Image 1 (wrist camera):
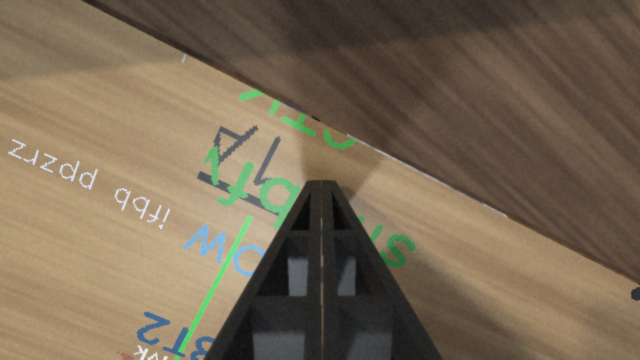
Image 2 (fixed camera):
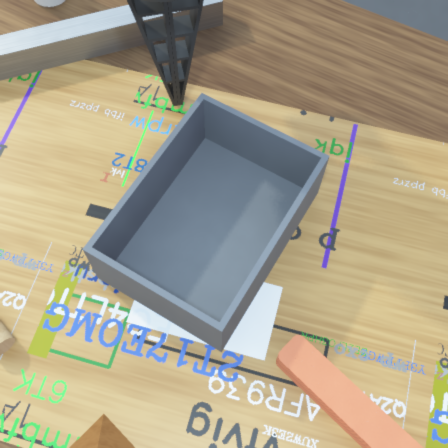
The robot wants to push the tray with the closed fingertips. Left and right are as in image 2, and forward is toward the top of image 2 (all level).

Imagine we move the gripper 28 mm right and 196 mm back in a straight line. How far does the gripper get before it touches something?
About 31 mm
